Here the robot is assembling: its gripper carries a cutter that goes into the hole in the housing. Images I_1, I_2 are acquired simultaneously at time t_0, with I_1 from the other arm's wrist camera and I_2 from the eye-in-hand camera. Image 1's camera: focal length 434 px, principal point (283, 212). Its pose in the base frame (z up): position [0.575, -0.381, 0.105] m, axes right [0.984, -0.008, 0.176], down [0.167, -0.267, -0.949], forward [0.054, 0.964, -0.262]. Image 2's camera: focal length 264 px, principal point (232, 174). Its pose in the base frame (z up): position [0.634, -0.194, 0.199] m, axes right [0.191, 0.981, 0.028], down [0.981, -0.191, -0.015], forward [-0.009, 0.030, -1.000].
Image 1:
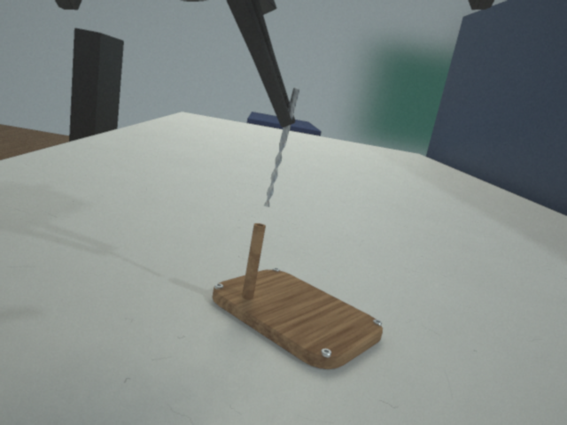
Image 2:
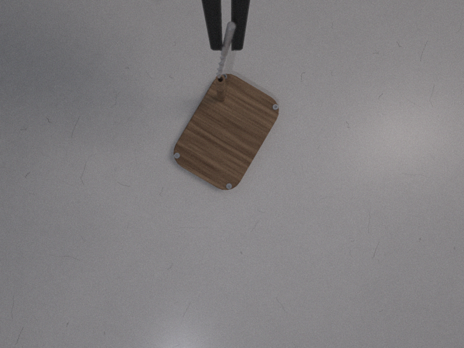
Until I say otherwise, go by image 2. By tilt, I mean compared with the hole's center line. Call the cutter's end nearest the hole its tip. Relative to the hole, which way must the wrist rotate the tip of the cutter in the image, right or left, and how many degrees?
Right, 6 degrees
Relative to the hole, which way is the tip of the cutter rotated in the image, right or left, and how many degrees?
Left, 6 degrees
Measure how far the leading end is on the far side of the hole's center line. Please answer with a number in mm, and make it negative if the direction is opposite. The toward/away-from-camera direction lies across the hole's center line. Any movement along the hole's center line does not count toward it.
-1.7
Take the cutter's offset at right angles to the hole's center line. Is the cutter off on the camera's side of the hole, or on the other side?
the camera's side
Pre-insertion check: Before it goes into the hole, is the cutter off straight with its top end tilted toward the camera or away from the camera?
Its top end is tilted 4° toward the camera.
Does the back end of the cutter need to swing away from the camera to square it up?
Yes
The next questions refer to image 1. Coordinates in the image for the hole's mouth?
(259, 225)
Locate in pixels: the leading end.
(266, 206)
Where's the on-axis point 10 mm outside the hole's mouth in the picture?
(263, 204)
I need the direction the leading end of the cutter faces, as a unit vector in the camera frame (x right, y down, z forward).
[-0.25, 0.95, 0.16]
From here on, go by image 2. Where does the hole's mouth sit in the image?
(220, 79)
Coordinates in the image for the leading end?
(218, 75)
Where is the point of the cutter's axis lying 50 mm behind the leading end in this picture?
(229, 31)
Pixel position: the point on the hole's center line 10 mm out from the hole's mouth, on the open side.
(220, 72)
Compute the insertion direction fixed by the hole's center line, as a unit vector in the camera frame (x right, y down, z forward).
[-0.03, 0.01, 1.00]
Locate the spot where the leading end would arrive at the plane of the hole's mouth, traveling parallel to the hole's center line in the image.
(218, 82)
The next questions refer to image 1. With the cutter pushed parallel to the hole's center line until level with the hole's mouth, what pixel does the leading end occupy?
(263, 226)
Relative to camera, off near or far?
Near
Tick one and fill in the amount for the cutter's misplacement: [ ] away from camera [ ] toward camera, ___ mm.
Toward camera, 1.3 mm
